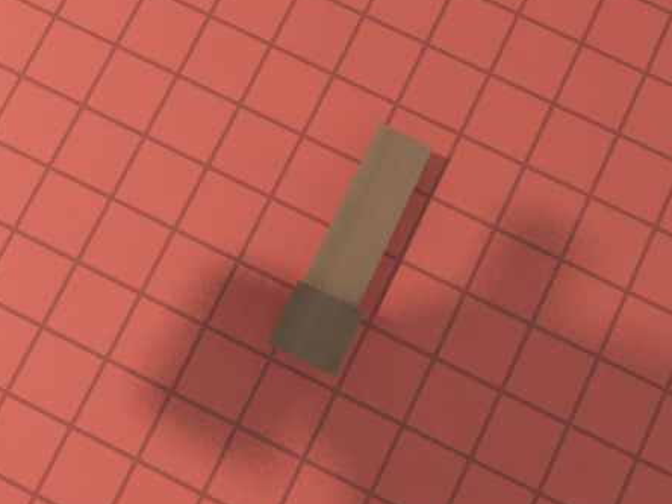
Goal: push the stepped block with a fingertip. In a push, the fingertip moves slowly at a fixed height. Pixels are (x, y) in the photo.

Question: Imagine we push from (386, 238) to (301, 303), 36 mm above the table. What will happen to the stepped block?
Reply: It slides along with almost no turn.
